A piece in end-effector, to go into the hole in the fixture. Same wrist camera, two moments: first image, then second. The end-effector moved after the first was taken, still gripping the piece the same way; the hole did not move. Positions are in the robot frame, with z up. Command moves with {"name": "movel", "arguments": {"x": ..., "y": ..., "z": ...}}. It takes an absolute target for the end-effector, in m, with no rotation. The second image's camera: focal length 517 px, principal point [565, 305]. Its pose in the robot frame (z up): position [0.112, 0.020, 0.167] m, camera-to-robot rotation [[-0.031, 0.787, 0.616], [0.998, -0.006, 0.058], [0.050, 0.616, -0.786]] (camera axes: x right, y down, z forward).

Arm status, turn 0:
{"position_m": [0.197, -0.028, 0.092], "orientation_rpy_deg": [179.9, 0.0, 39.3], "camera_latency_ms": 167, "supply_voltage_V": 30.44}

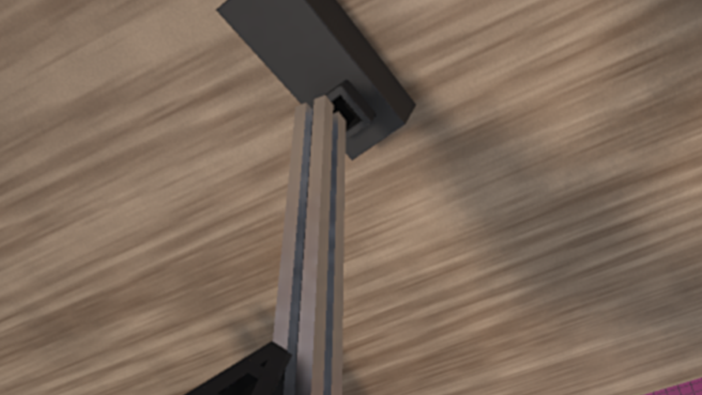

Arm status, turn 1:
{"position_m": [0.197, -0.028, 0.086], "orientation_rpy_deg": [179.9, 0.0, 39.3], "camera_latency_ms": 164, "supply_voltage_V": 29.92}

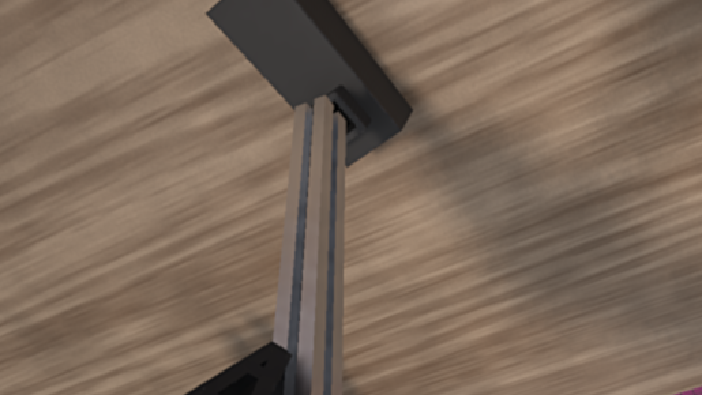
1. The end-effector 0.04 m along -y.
{"name": "movel", "arguments": {"x": 0.197, "y": -0.068, "z": 0.086}}
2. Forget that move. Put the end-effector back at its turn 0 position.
{"name": "movel", "arguments": {"x": 0.197, "y": -0.028, "z": 0.092}}
